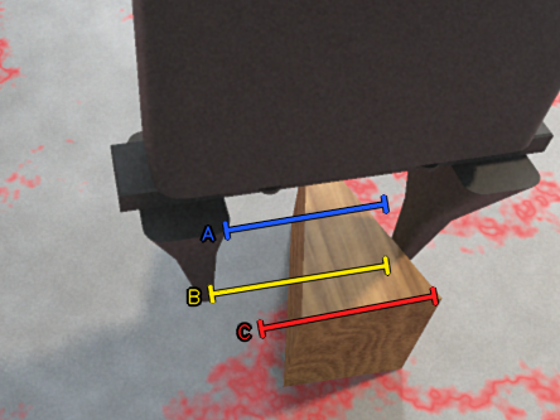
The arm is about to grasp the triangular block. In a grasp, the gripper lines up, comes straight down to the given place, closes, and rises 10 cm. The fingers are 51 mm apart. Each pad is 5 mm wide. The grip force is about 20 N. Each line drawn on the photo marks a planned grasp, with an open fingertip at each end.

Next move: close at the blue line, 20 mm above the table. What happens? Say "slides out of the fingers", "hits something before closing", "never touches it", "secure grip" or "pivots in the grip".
secure grip
